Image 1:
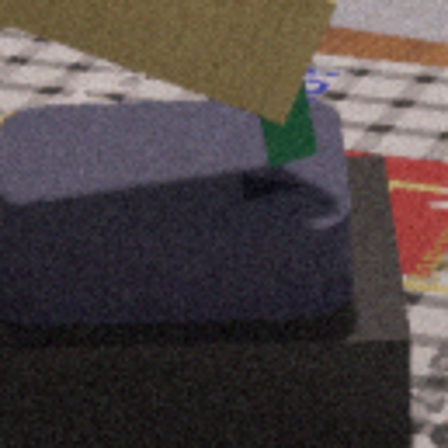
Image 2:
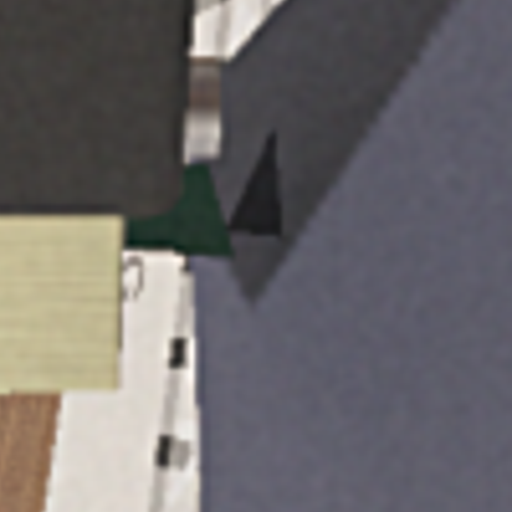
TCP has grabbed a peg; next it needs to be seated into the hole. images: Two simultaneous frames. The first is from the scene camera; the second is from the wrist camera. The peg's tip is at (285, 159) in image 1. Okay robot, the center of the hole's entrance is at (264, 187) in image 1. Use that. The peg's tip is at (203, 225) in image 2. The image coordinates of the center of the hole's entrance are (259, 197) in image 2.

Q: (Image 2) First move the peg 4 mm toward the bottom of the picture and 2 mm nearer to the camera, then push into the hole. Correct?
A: Not yet. That move goes the wrong way. Swing the peg's tail end 5 deg toward the top of the picture and 16 deg further from the camera, pivoting on its tip. Move the peg 4 mm toward the top of the picture and 2 mm nearer to the camera. Then slide it straight in.
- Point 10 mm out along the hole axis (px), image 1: (263, 132)
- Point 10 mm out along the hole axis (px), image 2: (164, 174)
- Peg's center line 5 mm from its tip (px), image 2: (162, 221)
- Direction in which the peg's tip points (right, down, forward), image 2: [0.81, 0.08, 0.59]
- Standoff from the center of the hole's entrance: 4 mm
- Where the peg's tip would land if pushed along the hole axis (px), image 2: (241, 234)
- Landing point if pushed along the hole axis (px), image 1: (286, 182)
